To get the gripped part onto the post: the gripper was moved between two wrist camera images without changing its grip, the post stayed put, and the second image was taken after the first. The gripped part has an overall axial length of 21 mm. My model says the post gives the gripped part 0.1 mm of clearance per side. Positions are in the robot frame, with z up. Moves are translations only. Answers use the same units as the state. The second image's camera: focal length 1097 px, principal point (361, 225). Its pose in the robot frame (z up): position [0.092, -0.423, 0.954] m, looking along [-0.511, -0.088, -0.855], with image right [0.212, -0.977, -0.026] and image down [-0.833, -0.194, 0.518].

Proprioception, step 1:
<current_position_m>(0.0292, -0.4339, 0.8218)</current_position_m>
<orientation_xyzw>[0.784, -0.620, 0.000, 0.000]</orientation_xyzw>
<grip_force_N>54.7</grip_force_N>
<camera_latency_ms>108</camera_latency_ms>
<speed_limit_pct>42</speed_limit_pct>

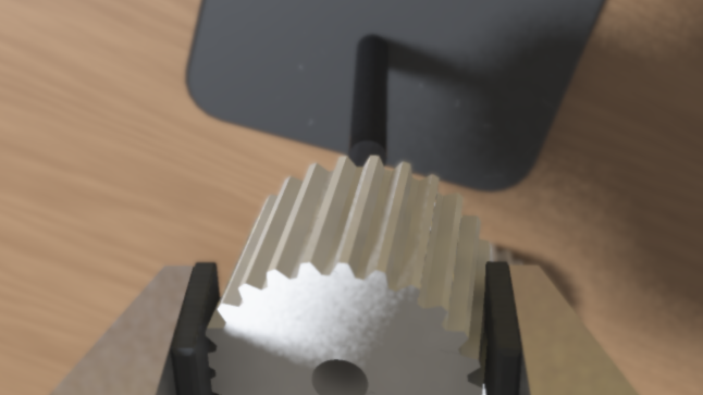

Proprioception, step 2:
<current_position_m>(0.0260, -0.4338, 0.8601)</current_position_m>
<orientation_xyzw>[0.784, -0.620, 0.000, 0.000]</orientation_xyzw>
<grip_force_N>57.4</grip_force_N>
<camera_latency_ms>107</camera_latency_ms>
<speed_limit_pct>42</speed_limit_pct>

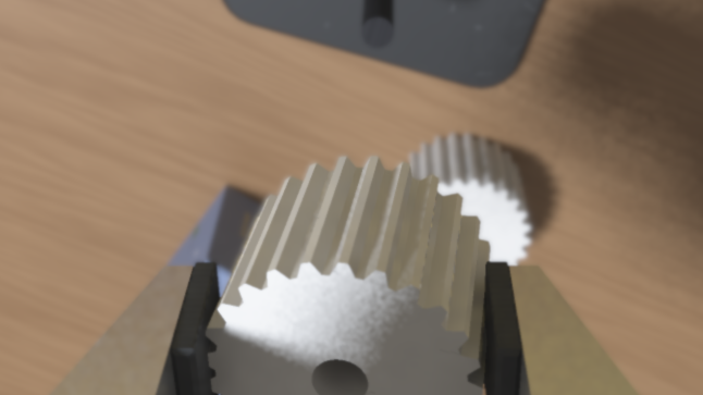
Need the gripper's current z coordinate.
0.8601 m
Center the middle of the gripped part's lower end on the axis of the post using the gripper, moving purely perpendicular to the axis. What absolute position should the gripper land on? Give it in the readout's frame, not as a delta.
(0.0272, -0.4334, 0.8601)
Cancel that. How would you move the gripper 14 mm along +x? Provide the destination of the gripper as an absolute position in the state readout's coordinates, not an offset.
(0.0400, -0.4338, 0.8601)
